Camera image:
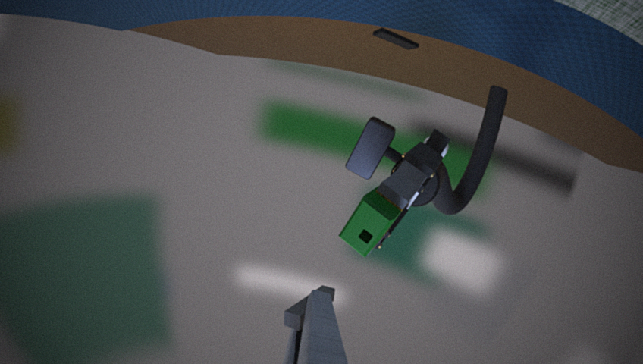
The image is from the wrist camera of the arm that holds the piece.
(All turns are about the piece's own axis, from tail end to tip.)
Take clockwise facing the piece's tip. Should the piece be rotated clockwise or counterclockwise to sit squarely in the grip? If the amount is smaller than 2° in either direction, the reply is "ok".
counterclockwise
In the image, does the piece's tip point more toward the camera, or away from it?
away
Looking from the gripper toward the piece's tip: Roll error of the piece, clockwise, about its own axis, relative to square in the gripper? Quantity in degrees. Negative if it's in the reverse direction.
-27
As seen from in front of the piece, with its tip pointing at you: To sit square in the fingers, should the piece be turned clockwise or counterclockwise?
counterclockwise
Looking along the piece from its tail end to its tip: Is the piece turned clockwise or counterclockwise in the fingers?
counterclockwise
